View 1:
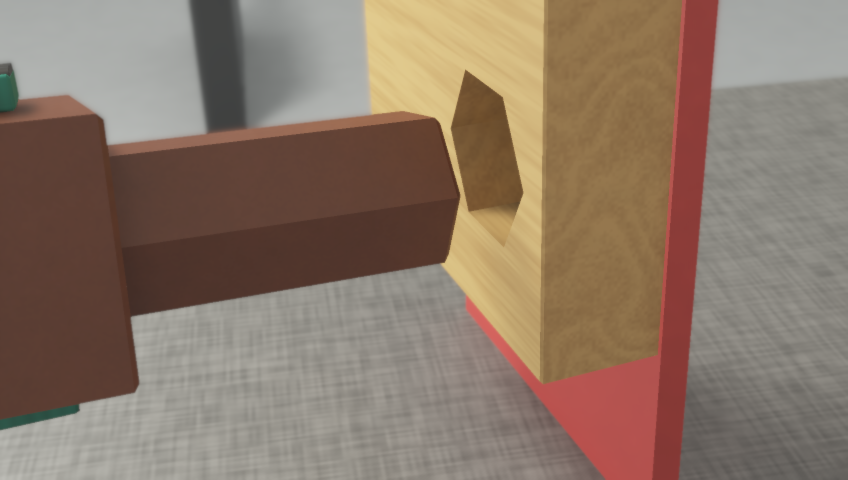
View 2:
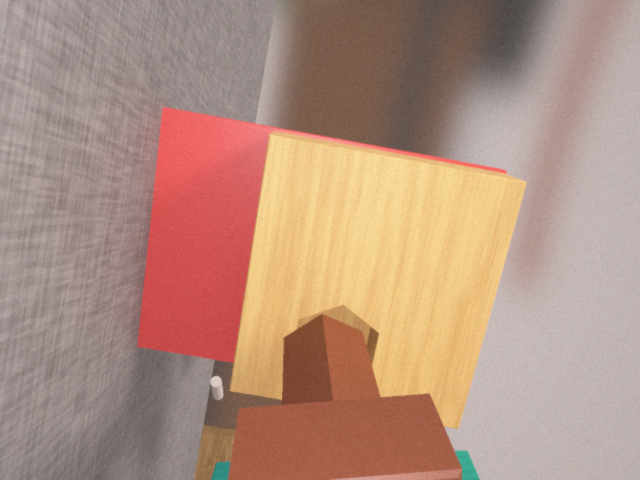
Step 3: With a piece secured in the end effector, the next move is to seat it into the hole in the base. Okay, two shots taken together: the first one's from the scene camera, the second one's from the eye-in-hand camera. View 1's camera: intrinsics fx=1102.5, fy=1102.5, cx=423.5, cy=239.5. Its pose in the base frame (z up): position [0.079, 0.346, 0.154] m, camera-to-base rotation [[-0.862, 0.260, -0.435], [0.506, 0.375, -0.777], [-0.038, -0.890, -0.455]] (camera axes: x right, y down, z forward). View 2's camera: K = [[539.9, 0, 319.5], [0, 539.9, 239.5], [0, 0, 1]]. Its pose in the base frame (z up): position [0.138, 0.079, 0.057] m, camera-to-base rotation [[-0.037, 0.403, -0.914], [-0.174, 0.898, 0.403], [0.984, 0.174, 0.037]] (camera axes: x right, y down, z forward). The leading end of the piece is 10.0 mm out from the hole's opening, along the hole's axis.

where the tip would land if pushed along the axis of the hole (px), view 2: (324, 340)
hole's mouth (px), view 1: (484, 158)
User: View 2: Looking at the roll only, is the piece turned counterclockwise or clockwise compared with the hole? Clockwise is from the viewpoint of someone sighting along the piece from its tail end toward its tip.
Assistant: counterclockwise
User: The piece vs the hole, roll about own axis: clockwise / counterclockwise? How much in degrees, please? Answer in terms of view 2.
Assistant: counterclockwise, 14°
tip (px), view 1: (429, 184)
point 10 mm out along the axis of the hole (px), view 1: (433, 167)
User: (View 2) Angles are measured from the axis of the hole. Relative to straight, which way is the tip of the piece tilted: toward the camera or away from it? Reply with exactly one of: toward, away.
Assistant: toward
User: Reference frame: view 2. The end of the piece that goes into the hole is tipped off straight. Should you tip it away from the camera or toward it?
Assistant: away
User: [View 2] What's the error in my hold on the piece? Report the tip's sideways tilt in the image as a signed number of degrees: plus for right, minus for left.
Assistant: -3°
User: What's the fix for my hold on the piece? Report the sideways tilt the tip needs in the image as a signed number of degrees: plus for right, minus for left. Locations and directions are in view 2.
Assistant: 3°
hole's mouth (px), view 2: (334, 347)
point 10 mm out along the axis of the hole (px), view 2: (335, 360)
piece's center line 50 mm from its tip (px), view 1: (153, 224)
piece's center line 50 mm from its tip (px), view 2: (336, 453)
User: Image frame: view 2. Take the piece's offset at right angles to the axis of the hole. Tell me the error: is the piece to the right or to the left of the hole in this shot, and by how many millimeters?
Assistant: To the left, 4 millimeters
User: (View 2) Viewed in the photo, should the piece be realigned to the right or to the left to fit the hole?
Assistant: Right
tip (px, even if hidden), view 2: (324, 352)
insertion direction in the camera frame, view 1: [0.94, -0.19, 0.30]
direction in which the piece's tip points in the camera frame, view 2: [-0.05, -0.30, 0.95]
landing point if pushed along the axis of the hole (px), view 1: (480, 174)
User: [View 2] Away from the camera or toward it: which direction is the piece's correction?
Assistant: Away from the camera.
